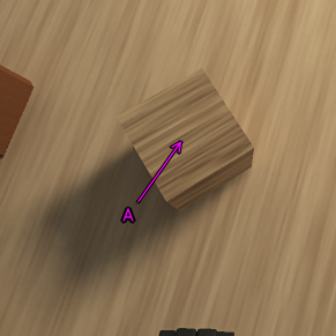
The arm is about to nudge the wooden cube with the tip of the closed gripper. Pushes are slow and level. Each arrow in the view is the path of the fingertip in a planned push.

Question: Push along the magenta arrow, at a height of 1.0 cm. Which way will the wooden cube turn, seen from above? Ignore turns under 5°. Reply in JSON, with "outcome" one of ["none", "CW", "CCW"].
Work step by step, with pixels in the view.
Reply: The push goes from (138, 201) to (180, 142).
In the view, it goes mostly up.
The center of mass is at (190, 144). Projected to the push's height, it's at (193, 150).
The push's line passes left of the center of mass.
Pushing up, left of the center of mass, turns it clockwise.
Answer: {"outcome": "CW"}
